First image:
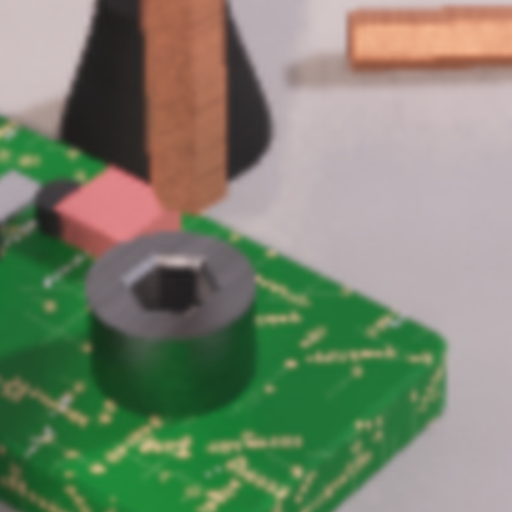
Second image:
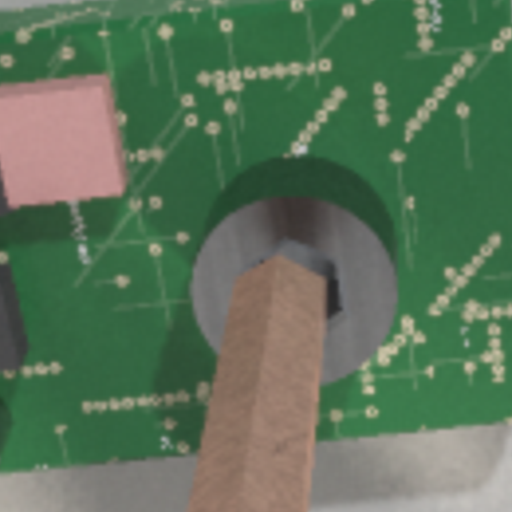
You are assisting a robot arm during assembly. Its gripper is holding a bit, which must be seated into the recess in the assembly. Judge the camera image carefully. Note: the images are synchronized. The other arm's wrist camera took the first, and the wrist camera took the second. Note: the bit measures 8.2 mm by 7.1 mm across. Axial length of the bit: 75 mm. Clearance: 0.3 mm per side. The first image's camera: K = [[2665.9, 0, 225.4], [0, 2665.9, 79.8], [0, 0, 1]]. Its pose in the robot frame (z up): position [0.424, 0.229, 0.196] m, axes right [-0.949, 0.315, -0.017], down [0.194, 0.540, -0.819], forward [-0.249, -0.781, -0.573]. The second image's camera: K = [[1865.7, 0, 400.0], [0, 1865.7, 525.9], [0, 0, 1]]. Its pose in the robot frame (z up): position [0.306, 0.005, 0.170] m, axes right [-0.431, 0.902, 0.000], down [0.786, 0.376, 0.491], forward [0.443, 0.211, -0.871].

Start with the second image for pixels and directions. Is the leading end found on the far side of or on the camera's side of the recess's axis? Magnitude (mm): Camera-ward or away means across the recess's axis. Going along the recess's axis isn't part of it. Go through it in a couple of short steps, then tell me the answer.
The second image: leading end at (280, 299), recess at (294, 294)
The first image: leading end at (189, 195), recess at (170, 283)
Let g be the gap along the axis, d the offset away from the second image's camera, and s the offset to the right in the second image
s ≈ -1.1 mm
In the second image it looks 0.6 mm out along the axis: 0.38 g + 0.92 d + 0.01 s = 0.6
In the first image it looks 9.0 mm out along the axis: 0.77 g - 0.34 d - 0.53 s = 9.0
Solving: g = 9.5 mm, d = -3.3 mm
Answer: 3.3 mm to the camera's side
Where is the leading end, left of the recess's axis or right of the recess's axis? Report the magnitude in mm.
1.1 mm left
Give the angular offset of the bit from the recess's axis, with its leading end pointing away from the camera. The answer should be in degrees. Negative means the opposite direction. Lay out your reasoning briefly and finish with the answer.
If it were straight, the bit would be seen about 23° from end-on
It's seen about 23° from end-on
Its tail end leans 23 - 23 = 0°
Answer: 0
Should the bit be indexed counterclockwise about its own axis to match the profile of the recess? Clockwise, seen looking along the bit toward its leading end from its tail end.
Yes
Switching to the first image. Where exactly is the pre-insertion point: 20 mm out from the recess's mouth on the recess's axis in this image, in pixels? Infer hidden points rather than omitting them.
(165, 127)
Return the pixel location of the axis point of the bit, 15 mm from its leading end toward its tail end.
(185, 74)
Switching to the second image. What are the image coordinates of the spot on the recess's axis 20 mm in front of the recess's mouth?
(281, 394)
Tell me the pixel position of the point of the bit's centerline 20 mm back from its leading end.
(264, 407)
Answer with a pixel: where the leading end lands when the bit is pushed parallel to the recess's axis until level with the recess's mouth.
(286, 257)
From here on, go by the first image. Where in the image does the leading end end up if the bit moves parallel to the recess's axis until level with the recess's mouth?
(191, 266)
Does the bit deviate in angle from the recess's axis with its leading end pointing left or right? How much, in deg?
0°
